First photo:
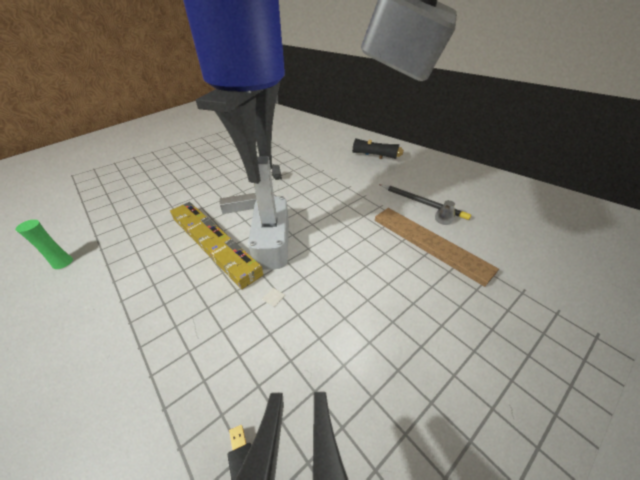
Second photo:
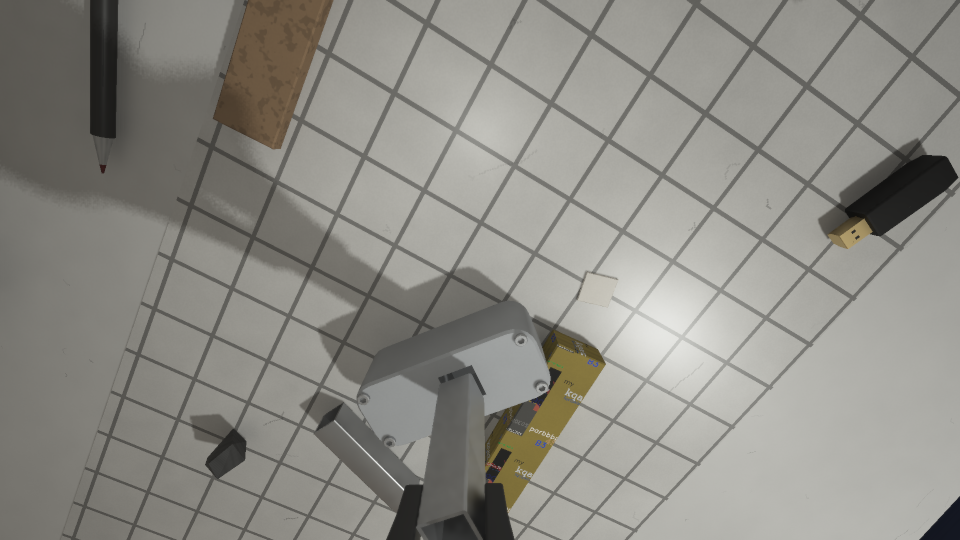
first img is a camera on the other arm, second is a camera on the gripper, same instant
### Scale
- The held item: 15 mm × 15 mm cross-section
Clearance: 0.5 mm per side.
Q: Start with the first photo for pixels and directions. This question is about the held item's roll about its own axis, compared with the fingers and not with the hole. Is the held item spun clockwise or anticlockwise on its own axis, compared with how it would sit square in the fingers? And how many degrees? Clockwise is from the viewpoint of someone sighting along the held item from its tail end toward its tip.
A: Anticlockwise, 22°

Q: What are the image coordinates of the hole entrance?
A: (269, 222)

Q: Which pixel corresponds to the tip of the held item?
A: (269, 218)

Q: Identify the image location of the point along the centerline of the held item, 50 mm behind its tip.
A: (262, 175)

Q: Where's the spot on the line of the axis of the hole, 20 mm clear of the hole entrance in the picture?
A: (267, 206)

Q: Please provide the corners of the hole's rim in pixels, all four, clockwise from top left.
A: (262, 217), (277, 217), (276, 227), (261, 227)

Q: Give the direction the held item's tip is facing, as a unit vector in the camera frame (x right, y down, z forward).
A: [0.01, 0.72, 0.69]

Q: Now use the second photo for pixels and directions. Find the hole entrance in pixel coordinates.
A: (462, 386)

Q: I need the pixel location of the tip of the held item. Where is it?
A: (461, 392)

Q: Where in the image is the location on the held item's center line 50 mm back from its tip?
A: (454, 491)

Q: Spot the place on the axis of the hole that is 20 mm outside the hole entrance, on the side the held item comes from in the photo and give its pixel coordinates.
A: (460, 416)

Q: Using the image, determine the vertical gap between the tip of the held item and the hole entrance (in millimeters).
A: 5 mm

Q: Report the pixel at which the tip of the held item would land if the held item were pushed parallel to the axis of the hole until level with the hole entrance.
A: (462, 386)

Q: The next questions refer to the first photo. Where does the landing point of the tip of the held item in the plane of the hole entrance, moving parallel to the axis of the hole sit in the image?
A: (269, 222)

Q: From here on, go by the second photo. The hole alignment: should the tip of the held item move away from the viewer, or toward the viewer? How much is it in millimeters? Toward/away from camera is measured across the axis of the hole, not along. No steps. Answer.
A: 0 mm

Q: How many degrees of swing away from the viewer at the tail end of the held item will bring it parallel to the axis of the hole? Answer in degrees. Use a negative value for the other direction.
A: 0
